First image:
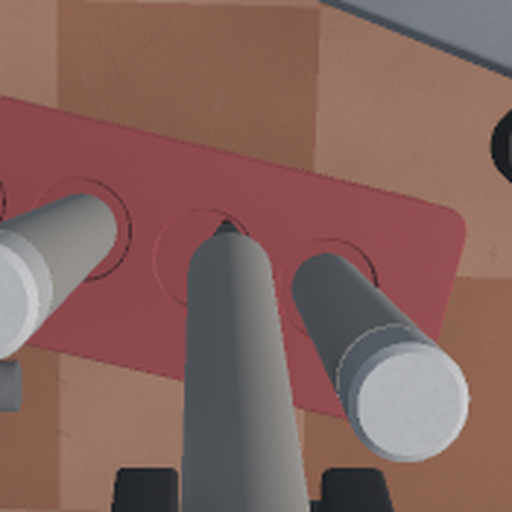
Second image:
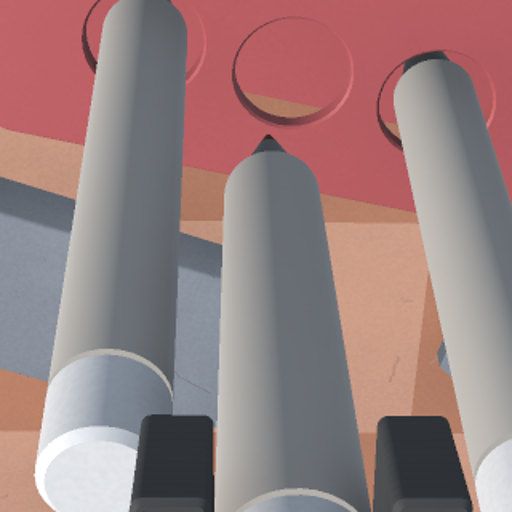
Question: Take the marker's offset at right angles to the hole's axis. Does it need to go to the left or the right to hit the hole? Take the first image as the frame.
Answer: left
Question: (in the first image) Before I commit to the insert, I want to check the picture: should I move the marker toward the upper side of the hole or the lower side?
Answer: Move it toward the lower side in the picture.
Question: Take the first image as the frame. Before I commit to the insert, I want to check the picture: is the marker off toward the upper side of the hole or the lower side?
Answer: It's off toward the upper side in the picture.
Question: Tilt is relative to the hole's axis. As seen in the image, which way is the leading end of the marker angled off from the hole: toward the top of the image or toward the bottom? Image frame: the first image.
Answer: top
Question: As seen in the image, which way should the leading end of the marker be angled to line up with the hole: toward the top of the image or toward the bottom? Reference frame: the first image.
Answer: bottom
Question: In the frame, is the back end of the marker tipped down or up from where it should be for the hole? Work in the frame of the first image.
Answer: down
